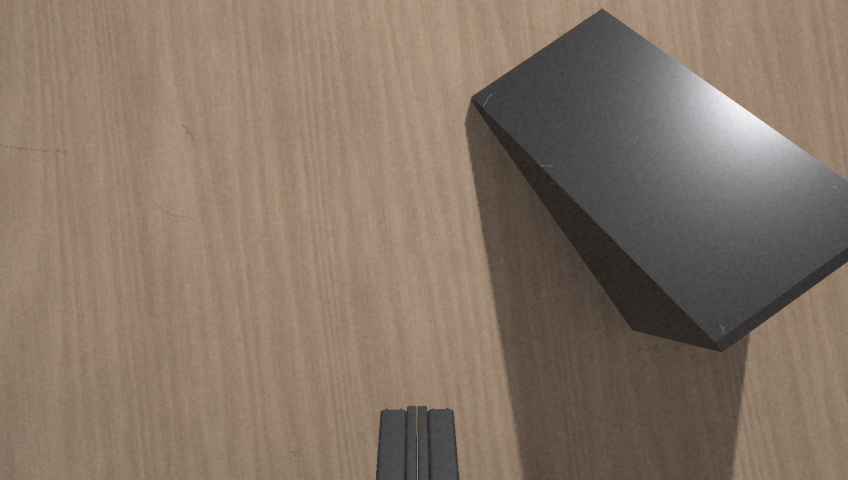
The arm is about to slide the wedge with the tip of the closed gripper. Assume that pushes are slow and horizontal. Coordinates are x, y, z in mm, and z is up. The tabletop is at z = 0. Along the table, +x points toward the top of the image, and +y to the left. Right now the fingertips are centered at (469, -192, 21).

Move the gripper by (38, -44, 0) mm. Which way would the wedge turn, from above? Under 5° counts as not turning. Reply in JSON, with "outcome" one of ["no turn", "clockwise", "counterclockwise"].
{"outcome": "no turn"}

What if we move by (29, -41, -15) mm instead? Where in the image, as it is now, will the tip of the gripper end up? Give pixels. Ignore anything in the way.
(597, 280)

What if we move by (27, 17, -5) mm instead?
(337, 290)

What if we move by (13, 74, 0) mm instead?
(43, 361)
